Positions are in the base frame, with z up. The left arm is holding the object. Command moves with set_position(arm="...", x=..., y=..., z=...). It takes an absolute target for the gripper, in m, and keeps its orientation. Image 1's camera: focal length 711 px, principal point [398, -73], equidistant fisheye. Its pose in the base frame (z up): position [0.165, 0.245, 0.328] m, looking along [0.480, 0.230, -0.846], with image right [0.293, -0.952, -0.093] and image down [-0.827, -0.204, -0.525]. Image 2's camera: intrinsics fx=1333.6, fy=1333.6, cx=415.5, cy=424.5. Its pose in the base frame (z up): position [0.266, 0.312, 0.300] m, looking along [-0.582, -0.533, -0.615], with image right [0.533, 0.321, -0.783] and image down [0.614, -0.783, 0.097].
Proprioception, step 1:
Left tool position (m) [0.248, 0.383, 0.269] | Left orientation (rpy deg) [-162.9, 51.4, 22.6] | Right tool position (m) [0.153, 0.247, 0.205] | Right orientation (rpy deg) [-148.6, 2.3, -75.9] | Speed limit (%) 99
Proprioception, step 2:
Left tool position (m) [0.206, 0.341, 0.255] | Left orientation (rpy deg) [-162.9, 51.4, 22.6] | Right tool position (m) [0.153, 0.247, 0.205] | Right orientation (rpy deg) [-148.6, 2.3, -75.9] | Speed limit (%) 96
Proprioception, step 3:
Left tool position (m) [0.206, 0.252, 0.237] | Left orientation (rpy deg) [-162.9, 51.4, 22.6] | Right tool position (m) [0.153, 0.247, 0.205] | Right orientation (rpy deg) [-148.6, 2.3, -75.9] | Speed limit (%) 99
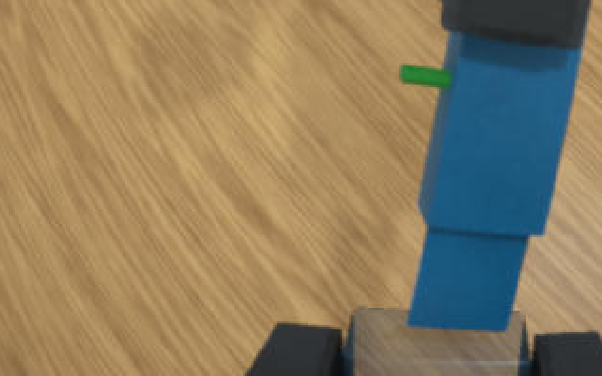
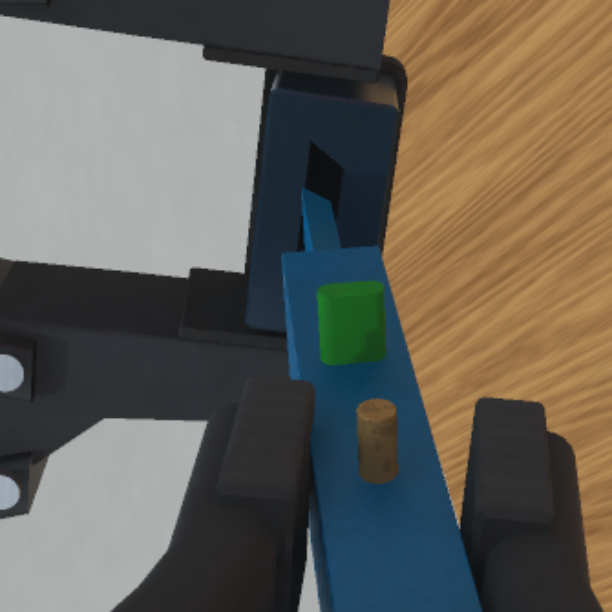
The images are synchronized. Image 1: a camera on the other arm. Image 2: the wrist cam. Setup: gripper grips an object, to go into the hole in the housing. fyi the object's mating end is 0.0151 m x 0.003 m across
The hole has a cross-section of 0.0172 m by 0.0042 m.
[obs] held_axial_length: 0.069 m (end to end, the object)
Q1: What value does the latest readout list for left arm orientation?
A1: [-162.9, 51.4, 22.6]

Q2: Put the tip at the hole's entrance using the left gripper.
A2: set_position(arm="left", x=0.204, y=0.254, z=0.236)
